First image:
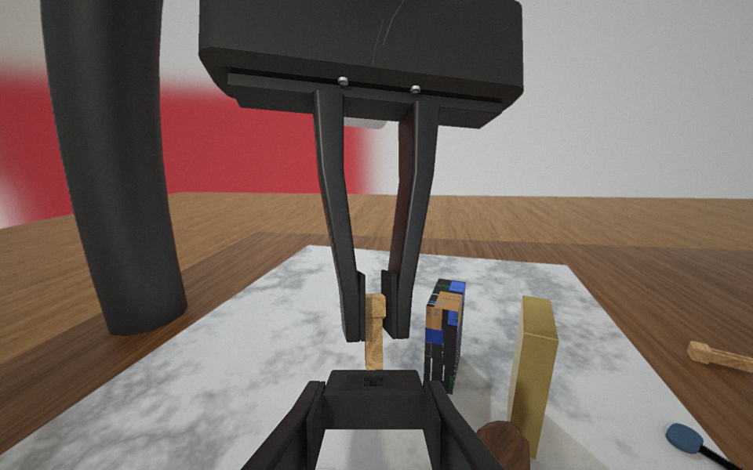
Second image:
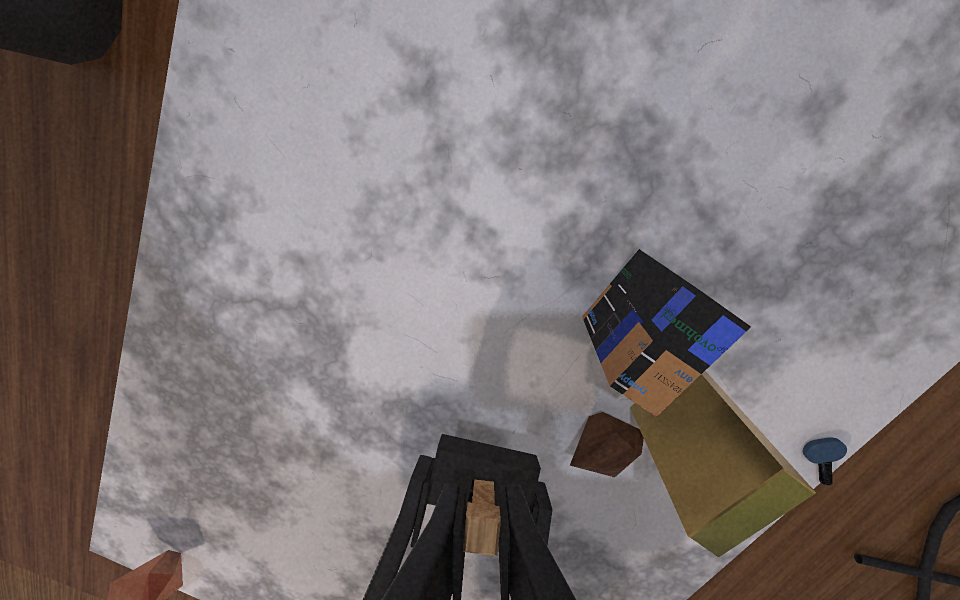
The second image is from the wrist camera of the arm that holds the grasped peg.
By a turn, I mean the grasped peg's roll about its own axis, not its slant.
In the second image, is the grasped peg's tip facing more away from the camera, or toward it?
away
